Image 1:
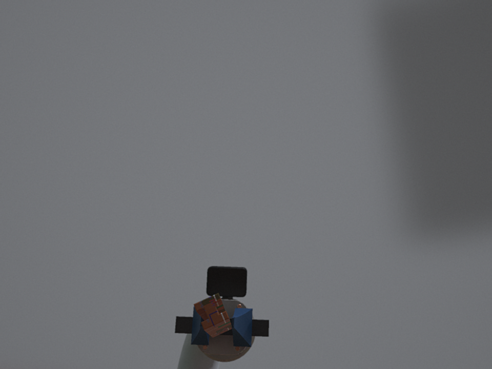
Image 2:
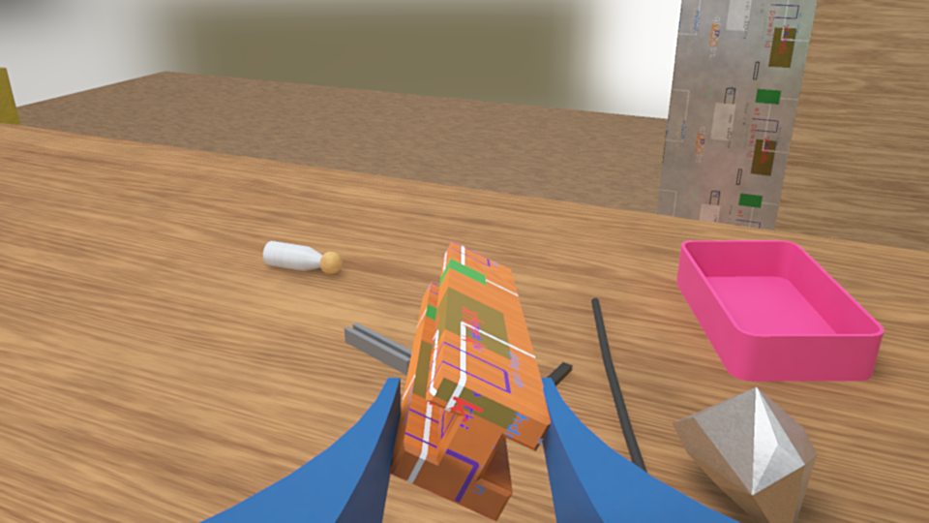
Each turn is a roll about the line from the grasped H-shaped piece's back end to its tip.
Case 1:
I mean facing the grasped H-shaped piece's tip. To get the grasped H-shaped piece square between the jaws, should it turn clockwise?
yes
